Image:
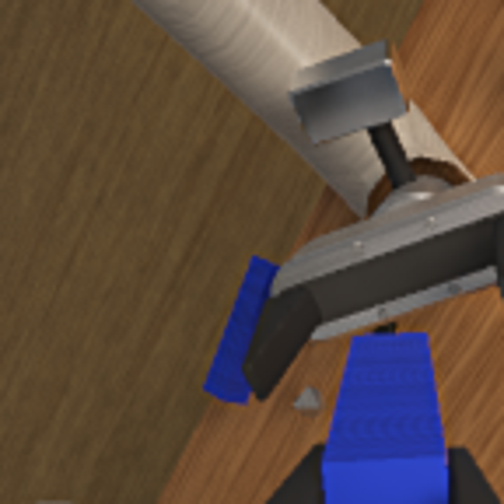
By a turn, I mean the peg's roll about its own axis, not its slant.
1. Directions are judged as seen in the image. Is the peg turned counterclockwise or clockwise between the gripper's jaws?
counterclockwise
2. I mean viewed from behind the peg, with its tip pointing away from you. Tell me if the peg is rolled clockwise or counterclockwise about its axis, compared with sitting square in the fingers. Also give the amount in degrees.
4.3° counterclockwise
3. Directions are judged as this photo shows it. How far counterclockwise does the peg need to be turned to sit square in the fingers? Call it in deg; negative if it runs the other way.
-4.3
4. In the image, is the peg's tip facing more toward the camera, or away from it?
away
